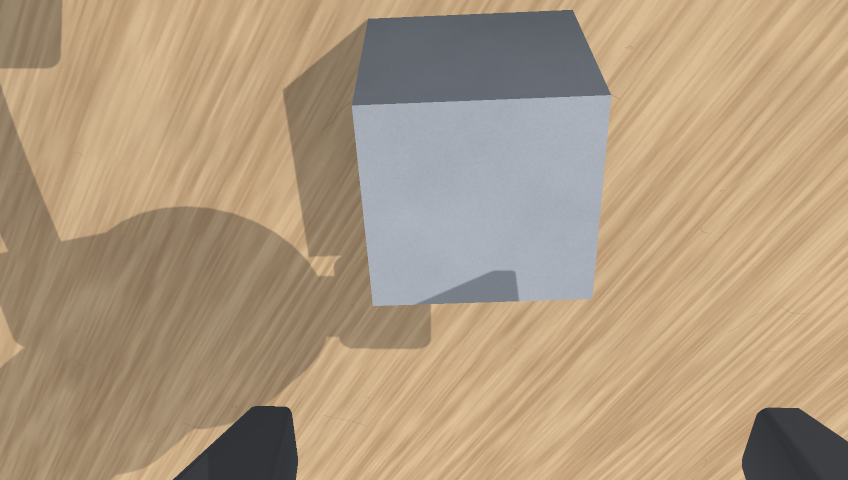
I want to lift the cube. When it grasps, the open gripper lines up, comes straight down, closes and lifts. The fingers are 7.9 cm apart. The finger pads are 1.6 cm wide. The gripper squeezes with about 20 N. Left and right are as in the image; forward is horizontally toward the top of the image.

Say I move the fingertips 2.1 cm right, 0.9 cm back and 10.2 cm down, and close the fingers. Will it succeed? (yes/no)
no

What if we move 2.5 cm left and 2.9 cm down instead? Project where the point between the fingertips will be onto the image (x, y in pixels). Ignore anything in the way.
(383, 325)

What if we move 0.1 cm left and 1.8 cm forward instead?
(522, 360)

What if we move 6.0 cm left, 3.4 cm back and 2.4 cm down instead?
(233, 456)

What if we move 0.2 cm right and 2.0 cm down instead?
(524, 356)

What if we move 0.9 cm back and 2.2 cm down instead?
(508, 381)

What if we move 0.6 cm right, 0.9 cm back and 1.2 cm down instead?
(545, 418)
